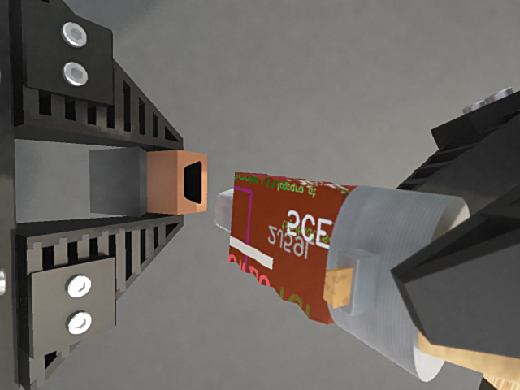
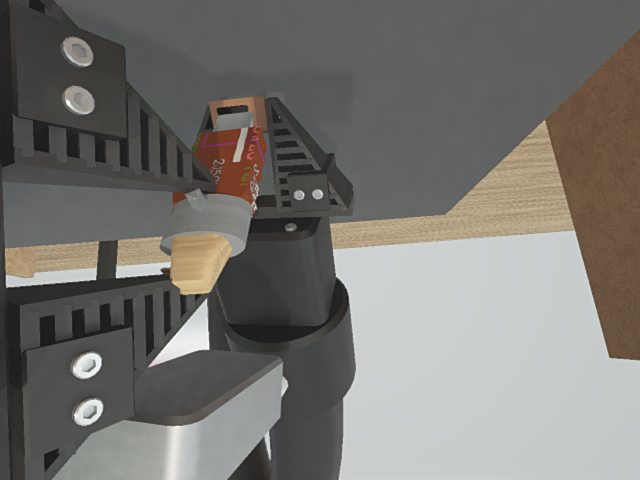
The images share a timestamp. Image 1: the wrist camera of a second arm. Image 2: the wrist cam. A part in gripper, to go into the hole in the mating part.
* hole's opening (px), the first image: (193, 182)
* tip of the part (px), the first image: (227, 208)
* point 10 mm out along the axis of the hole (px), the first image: (219, 182)
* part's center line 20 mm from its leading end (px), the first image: (267, 224)
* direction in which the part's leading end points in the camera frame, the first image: [-0.54, -0.13, 0.83]
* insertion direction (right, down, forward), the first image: [-0.88, -0.03, 0.48]
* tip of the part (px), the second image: (238, 122)
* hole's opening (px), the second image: (233, 117)
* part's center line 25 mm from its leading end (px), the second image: (225, 166)
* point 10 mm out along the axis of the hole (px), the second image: (223, 119)
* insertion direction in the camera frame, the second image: [0.18, -0.38, 0.91]
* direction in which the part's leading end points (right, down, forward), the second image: [0.02, -0.77, 0.64]
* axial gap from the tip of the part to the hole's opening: 0.0138 m
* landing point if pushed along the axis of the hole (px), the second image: (251, 119)
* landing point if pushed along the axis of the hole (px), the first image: (189, 206)
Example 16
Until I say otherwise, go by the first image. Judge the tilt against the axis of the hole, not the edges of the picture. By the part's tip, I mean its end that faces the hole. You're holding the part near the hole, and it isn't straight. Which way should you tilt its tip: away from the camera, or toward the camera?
toward
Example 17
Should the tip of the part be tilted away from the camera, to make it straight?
No
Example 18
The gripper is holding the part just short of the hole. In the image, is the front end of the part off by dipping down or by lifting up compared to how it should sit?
up
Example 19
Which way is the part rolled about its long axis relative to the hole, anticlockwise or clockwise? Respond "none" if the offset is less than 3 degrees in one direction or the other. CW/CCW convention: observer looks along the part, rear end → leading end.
none
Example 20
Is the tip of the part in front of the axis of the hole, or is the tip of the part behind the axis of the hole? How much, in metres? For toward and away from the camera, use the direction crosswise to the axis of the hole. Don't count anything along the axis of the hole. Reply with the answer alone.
in front, 0.0012 m
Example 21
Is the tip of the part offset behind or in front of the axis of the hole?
in front
